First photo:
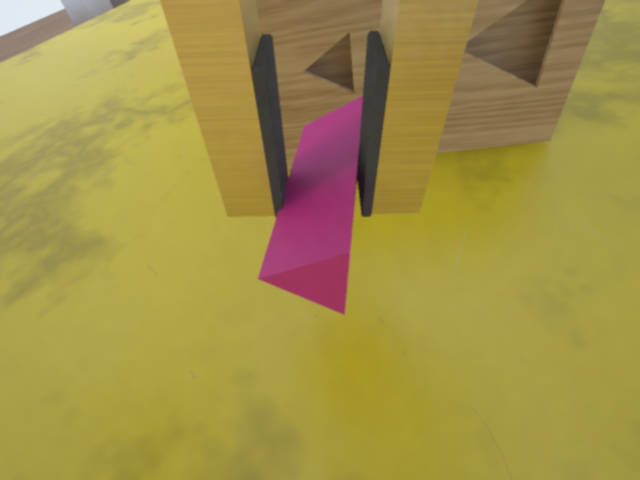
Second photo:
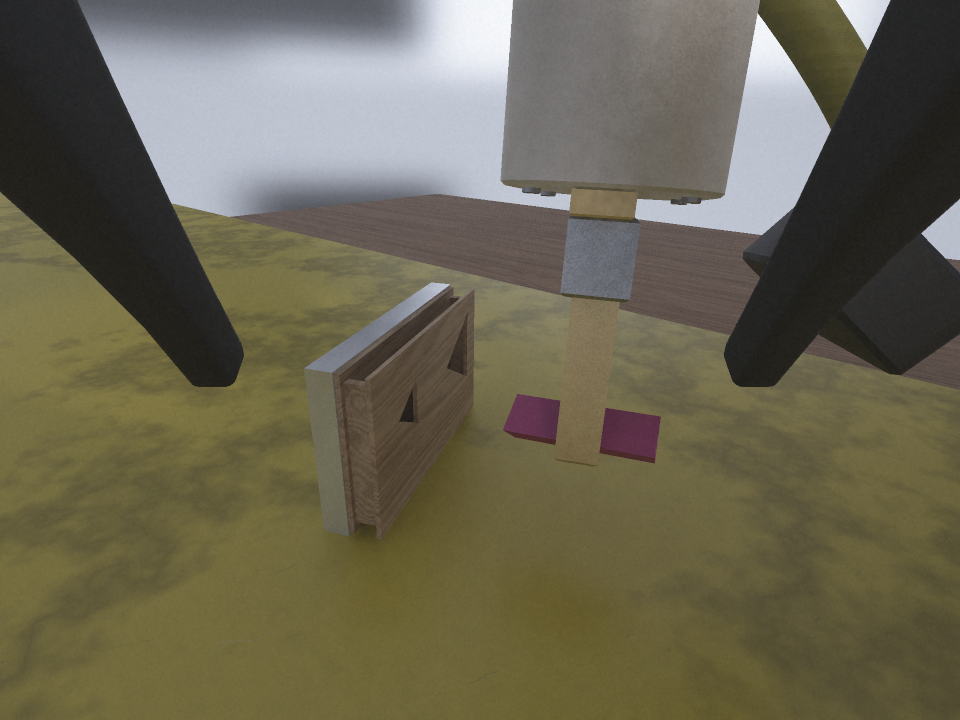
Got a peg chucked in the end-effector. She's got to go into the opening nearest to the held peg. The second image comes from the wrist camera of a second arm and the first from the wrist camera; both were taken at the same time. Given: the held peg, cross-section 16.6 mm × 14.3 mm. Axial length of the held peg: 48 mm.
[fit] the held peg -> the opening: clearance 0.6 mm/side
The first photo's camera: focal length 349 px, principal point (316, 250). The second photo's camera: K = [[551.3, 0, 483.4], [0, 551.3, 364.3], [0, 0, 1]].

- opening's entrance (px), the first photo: (335, 67)
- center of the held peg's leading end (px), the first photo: (342, 127)
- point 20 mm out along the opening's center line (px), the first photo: (334, 97)
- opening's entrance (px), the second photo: (411, 407)
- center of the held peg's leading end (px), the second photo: (511, 420)
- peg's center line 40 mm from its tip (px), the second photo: (629, 441)
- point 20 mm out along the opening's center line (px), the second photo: (463, 416)
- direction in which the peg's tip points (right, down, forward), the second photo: [-0.93, -0.13, 0.34]
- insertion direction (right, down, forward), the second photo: [-0.96, -0.13, 0.26]
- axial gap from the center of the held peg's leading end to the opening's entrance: 37 mm
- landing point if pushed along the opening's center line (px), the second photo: (413, 404)
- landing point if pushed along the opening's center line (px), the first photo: (341, 65)
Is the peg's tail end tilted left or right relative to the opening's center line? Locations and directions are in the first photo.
left
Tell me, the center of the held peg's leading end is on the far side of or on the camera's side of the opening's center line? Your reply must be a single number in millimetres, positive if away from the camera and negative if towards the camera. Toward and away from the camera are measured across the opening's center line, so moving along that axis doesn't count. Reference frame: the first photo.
0
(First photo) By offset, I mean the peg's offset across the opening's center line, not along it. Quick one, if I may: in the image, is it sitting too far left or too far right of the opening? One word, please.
right
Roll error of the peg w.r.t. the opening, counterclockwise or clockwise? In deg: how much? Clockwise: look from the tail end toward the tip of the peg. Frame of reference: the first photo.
clockwise, 8 degrees
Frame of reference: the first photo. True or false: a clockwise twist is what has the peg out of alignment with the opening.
True
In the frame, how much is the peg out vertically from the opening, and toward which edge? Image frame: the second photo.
1 mm, toward the top edge
